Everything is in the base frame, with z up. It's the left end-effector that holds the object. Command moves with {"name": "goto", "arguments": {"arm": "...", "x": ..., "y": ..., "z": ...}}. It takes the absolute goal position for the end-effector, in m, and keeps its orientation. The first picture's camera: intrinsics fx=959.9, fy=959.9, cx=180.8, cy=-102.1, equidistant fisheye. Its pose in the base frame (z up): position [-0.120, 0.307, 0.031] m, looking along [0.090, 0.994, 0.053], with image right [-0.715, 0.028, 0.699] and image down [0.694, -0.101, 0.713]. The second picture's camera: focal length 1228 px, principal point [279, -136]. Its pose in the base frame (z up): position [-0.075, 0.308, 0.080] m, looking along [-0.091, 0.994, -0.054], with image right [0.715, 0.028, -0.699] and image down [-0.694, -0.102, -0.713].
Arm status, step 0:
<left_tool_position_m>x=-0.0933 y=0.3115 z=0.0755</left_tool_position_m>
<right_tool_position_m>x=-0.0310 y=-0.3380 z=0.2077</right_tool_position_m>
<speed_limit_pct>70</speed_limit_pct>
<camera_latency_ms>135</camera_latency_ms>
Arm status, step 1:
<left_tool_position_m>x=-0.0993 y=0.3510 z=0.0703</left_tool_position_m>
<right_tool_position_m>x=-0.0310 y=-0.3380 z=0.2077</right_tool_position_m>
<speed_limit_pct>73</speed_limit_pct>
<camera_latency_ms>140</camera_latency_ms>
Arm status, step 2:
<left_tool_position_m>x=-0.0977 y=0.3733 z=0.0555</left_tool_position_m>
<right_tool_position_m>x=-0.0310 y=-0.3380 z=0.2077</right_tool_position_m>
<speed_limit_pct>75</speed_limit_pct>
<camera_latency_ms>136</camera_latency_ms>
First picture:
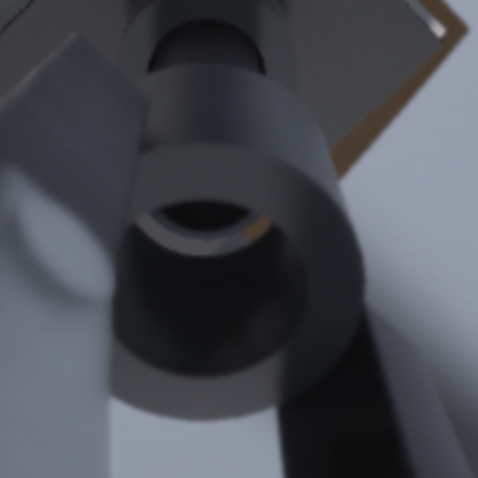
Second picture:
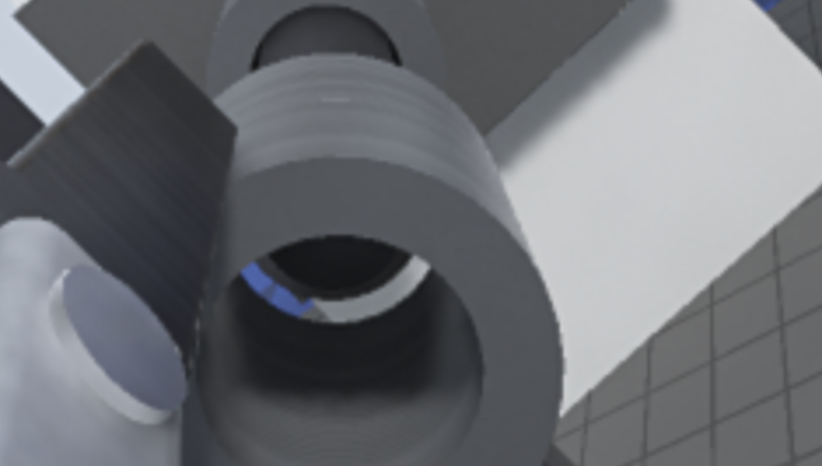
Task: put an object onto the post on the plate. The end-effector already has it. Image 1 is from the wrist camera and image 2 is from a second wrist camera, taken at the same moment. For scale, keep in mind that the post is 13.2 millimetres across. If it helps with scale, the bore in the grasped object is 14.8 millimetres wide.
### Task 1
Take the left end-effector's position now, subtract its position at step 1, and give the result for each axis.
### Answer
x=0.0016 y=0.0223 z=-0.0148

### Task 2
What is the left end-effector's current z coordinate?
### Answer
0.0555 m
